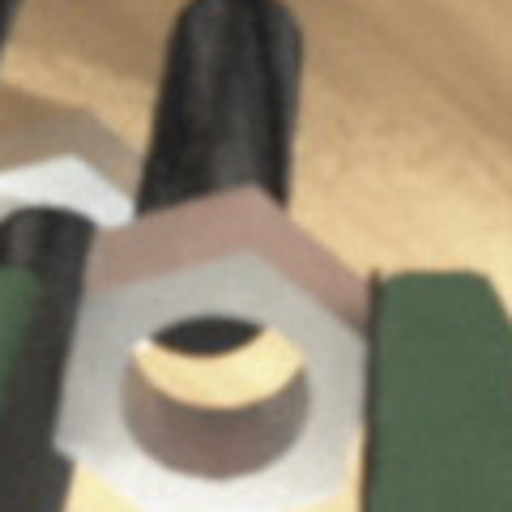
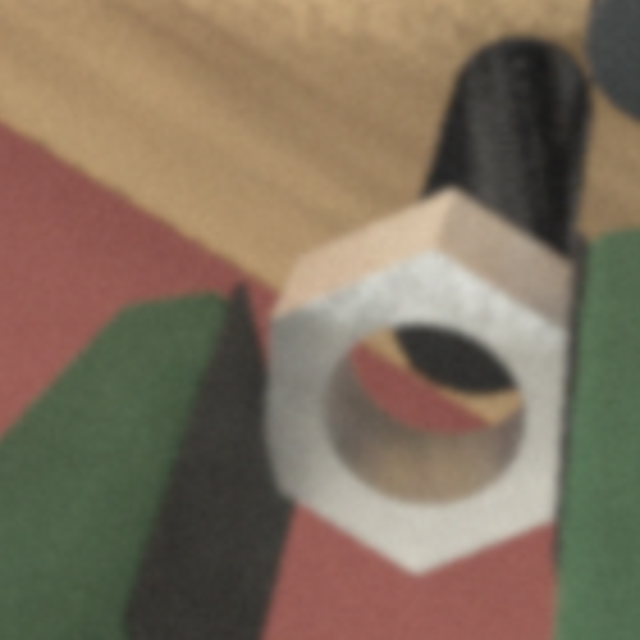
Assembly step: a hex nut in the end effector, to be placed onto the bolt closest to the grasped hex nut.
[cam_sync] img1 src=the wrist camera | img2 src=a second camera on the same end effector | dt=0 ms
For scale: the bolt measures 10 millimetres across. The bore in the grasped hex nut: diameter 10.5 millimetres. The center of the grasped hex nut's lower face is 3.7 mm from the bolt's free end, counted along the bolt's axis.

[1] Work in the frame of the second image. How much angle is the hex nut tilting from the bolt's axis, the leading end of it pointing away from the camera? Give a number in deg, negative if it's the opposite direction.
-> -1
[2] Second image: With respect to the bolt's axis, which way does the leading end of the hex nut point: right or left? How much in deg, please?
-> 2° right
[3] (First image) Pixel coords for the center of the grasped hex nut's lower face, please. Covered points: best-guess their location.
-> x=218, y=326
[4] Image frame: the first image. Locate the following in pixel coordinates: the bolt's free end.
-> x=200, y=291
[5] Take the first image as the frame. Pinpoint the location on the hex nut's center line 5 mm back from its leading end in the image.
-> x=216, y=368
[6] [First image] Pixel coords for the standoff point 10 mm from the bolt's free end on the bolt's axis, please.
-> x=187, y=375
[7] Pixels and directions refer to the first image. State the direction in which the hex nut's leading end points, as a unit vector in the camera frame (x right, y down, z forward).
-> [-0.05, -0.41, 0.91]
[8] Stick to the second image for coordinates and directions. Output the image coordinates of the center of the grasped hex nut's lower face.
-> x=445, y=346
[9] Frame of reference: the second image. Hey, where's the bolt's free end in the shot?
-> x=476, y=320
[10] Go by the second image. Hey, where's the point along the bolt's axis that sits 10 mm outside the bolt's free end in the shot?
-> x=460, y=396
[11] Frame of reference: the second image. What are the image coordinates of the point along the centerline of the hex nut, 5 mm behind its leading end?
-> x=433, y=385
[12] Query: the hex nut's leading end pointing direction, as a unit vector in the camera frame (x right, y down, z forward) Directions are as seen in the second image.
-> [0.06, -0.35, 0.94]
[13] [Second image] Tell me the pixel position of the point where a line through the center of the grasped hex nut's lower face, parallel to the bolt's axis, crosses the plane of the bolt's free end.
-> x=451, y=319
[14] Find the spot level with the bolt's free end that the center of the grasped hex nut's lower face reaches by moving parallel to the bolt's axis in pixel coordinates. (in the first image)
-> x=222, y=295
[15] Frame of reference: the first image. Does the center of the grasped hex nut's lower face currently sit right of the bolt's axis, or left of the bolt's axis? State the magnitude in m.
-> 0.0013 m right
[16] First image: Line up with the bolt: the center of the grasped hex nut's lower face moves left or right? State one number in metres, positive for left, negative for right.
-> 0.0013
